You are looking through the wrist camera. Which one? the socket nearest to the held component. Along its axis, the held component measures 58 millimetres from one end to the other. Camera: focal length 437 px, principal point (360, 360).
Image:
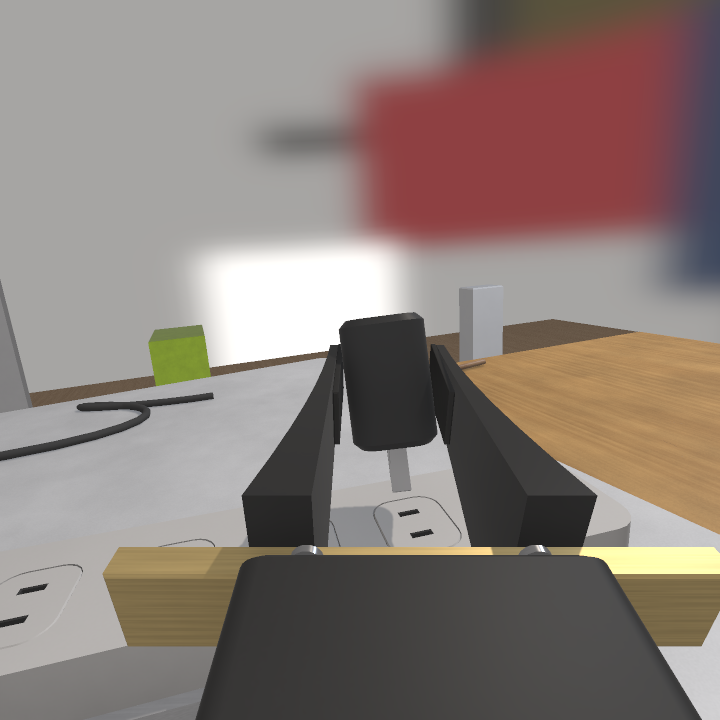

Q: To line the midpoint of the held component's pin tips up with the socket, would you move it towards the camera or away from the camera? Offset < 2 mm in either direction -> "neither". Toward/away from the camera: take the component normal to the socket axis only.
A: neither

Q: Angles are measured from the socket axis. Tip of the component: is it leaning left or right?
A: Right.

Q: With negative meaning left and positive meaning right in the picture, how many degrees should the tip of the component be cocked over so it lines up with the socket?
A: -5°

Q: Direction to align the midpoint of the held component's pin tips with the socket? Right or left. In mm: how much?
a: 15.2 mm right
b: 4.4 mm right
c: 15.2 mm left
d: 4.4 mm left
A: b

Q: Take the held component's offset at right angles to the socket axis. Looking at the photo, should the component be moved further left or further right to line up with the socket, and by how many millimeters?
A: Further right, 4.4 mm

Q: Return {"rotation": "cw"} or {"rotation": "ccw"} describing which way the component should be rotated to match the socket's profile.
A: {"rotation": "ccw"}

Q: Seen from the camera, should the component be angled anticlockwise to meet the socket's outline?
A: Yes

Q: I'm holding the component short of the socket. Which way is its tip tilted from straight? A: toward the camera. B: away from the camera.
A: A

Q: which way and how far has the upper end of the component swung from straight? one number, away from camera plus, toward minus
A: +11°
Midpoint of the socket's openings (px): (415, 522)
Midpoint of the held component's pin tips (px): (400, 485)
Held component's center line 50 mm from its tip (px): (382, 340)
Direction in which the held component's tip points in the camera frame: [0.13, 0.99, 0.03]
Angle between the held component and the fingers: 113°
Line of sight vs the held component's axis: 72°
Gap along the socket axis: 14.5 mm
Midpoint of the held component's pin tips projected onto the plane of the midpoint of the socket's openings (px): (402, 522)
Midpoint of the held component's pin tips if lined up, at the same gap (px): (413, 485)
